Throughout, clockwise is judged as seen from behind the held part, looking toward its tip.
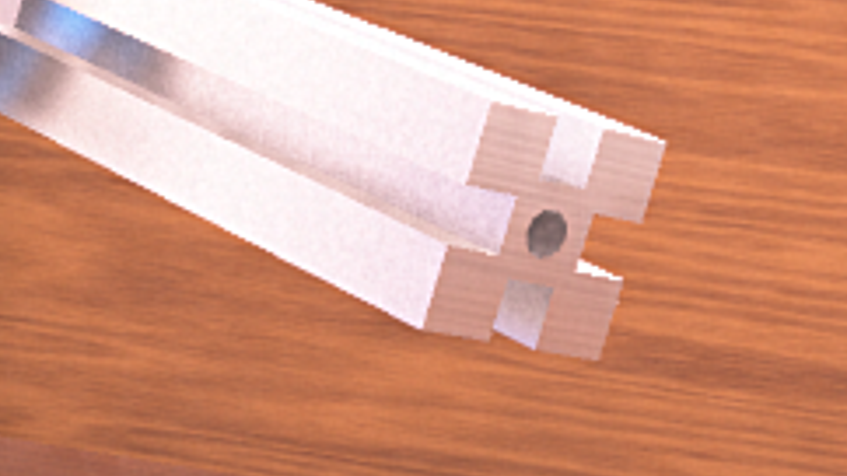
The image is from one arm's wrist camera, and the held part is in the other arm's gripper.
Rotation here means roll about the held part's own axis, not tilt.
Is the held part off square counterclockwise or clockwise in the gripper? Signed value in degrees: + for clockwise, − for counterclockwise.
-16.6
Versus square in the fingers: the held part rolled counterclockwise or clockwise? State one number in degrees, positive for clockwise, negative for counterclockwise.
-16.6
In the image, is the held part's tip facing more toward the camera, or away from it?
toward
